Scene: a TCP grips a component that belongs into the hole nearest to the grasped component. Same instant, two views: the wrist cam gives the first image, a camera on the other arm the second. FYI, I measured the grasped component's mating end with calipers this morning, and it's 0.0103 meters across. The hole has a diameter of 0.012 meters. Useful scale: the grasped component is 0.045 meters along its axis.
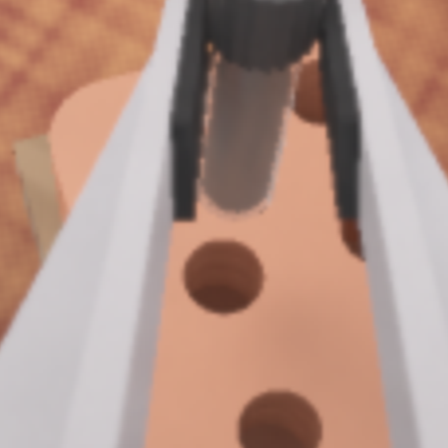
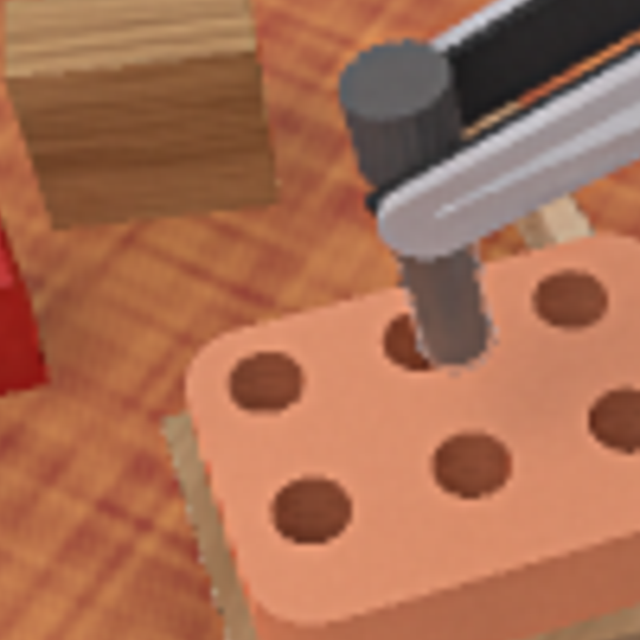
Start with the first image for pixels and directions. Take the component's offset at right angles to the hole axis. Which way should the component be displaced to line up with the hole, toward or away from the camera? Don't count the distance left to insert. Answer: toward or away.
toward
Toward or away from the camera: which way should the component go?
Toward the camera
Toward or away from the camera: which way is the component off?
Away from the camera
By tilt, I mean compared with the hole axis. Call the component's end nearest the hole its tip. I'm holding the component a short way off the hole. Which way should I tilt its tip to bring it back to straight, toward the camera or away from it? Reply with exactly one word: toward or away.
away
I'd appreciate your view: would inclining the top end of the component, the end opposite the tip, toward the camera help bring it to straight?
Yes
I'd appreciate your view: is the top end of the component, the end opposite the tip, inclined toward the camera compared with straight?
No
